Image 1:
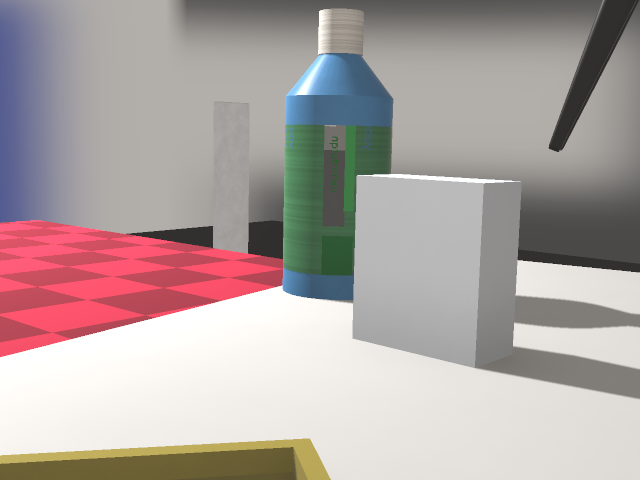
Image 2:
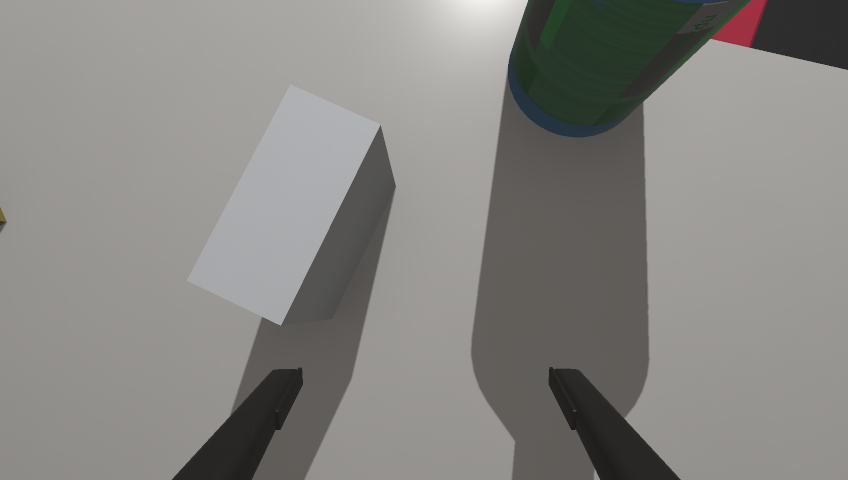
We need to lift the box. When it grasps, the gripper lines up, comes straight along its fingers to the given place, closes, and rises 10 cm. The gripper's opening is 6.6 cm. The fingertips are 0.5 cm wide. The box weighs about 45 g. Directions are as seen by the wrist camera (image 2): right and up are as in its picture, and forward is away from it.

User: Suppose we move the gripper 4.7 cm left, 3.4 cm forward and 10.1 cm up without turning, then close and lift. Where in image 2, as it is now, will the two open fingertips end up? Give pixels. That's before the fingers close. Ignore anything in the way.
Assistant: [191, 50] and [385, 50]

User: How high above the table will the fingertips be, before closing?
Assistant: 7.4 cm

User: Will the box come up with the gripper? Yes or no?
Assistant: No
